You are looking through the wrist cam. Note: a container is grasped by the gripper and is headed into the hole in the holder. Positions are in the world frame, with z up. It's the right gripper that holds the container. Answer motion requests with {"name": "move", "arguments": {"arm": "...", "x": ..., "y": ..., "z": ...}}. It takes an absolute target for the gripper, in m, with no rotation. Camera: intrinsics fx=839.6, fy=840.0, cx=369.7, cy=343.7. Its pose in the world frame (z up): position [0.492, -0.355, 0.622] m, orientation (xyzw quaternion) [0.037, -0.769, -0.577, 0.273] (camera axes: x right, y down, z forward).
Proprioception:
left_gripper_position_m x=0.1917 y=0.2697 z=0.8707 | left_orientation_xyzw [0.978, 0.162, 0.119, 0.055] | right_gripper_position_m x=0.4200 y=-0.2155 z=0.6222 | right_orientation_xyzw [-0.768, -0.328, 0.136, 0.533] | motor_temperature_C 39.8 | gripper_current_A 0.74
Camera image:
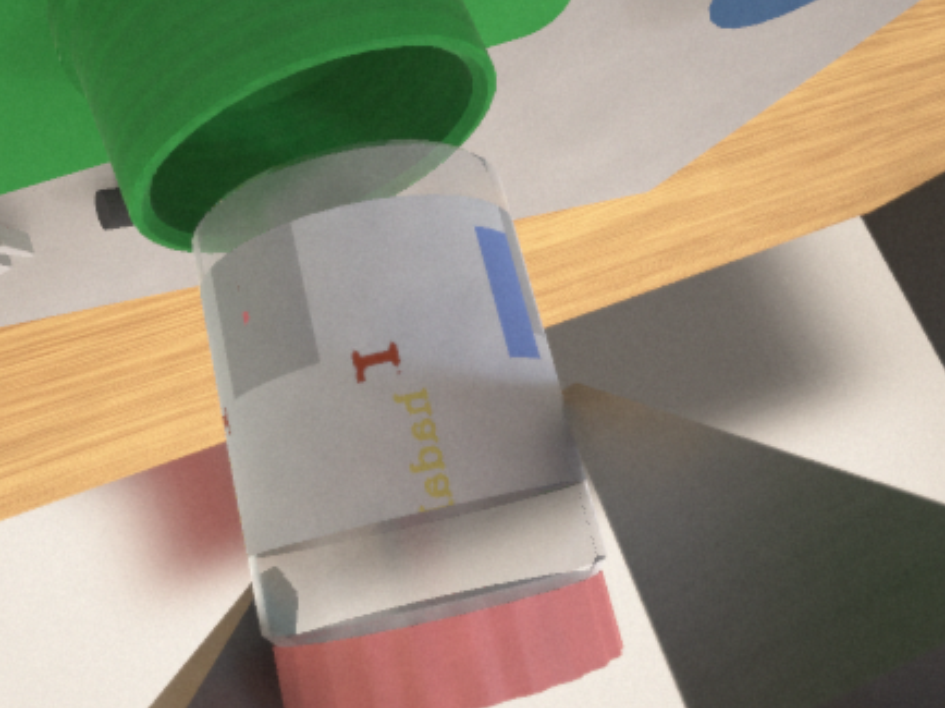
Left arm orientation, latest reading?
[0.978, 0.162, 0.119, 0.055]
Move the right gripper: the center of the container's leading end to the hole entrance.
{"name": "move", "arguments": {"arm": "right", "x": 0.4255, "y": -0.2236, "z": 0.6148}}
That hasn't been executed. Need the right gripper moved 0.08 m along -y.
{"name": "move", "arguments": {"arm": "right", "x": 0.4200, "y": -0.2955, "z": 0.6222}}
